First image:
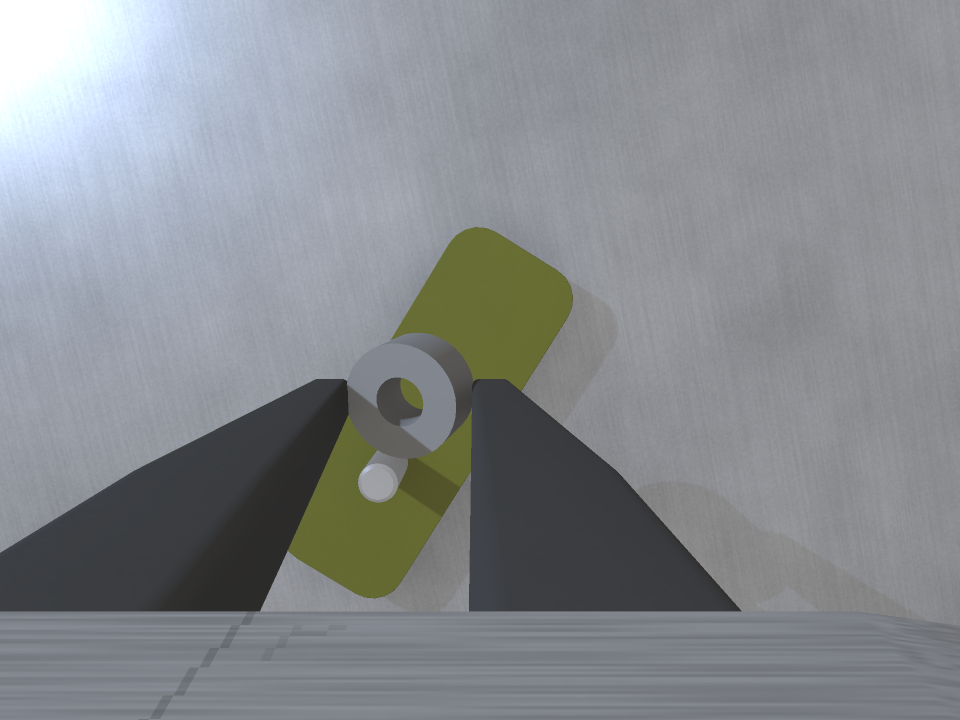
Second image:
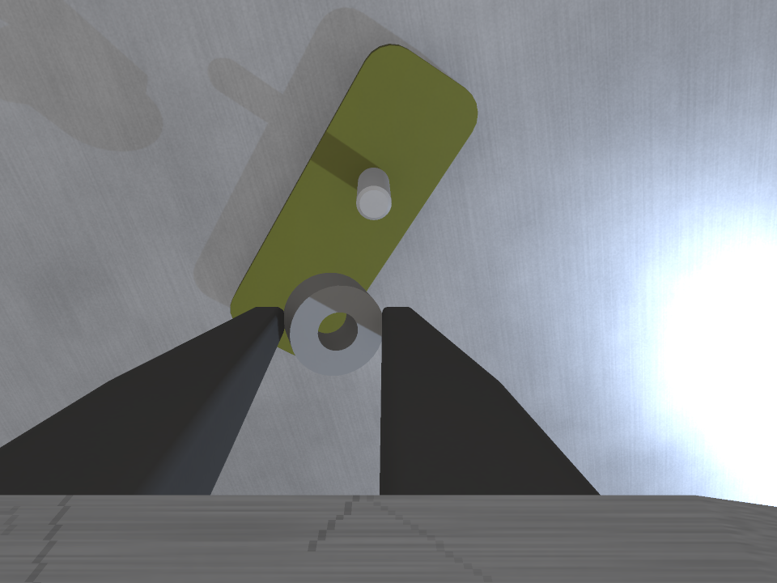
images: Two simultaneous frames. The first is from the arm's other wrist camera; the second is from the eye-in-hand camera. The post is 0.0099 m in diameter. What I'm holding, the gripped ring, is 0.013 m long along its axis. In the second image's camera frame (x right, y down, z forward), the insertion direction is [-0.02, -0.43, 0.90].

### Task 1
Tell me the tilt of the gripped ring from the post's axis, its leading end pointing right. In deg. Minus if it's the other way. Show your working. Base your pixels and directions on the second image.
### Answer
Leading end at (327, 315)
10 mm back along its center line: (335, 328)
If it were straight, that would be at (325, 333)
The difference has a component of 10.2 px right
At about 3.91 px/mm, that's 10.2 / 3.91 = 2.6 mm
Its back end leans asin(2.6 / 10) = 15° that way, so its leading end points left
Answer: -15
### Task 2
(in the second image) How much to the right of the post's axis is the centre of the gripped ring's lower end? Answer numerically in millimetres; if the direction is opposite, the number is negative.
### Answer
-10.0
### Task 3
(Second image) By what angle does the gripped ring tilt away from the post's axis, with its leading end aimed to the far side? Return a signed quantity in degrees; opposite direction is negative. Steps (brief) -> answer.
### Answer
Leading end at (327, 315)
10 mm back along its center line: (335, 328)
If it were straight, that would be at (325, 333)
The difference has a component of 5.3 px to the near side
At about 3.4 px/mm, that's 5.3 / 3.4 = 1.6 mm
Its back end leans asin(1.6 / 10) = 9° that way, so its leading end points to the far side
Answer: 9
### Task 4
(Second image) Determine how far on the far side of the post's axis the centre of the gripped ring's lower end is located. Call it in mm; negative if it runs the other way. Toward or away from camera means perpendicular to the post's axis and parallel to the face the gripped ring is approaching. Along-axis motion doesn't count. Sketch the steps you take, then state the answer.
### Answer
The second image: leading end at (327, 315), post at (373, 204)
The first image: leading end at (422, 386), post at (377, 484)
Let g be the gap along the axis, d the offset away from the second image's camera, and s the offset to the right in the second image
s ≈ -10.0 mm
In the second image it looks 29.8 mm out along the axis: 0.29 g + 0.95 d + 0.1 s = 29.8
In the first image it looks -22.9 mm out along the axis: 0.3 g - 0.86 d + 0.4 s = -22.9
Solving: g = 16.0 mm, d = 27.5 mm
Answer: 27.5
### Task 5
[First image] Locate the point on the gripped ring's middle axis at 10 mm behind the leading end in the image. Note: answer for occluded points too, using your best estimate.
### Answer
(404, 398)
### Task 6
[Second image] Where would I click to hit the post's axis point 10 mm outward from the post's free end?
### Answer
(374, 215)
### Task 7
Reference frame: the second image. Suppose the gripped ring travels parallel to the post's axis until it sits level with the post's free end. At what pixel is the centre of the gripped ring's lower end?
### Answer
(331, 290)
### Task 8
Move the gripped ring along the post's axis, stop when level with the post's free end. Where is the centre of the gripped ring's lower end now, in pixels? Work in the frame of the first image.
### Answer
(428, 378)
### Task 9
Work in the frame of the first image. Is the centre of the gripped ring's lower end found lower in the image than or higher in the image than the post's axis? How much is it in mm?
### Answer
Higher, 26.4 mm
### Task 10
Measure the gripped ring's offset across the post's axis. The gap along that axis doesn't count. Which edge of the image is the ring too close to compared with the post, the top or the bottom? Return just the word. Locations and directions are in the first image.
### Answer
top
